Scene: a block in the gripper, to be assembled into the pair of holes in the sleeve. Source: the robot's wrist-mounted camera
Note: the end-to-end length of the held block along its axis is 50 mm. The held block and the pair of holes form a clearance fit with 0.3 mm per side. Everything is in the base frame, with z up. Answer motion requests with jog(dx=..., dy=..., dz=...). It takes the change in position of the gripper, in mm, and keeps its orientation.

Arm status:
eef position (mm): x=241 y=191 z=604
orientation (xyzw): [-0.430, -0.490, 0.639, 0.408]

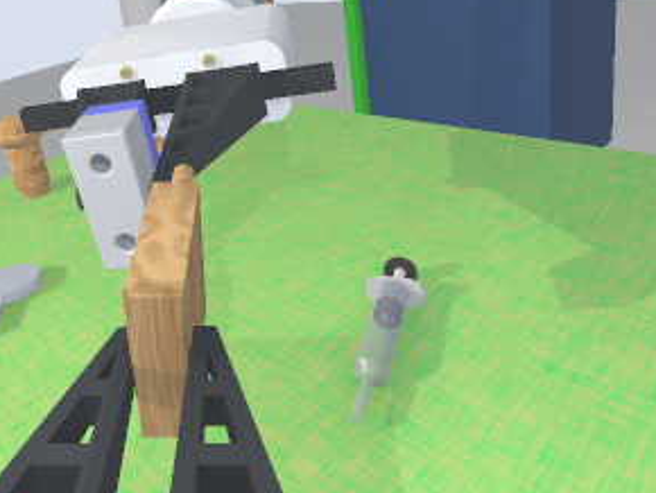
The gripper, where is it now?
x=241 y=191 z=604

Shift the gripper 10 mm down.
jog(dx=0, dy=0, dz=-10)
